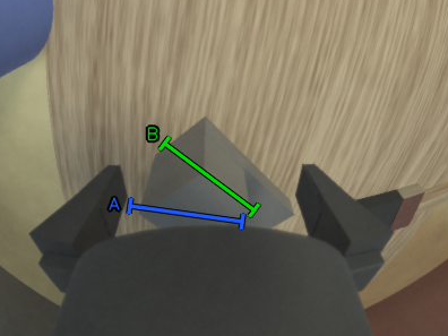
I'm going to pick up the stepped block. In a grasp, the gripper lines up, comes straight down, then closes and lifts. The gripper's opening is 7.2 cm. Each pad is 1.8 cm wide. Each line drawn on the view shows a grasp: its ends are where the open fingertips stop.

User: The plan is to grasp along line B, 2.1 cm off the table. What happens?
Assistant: It's held firmly, and lifts cleanly.
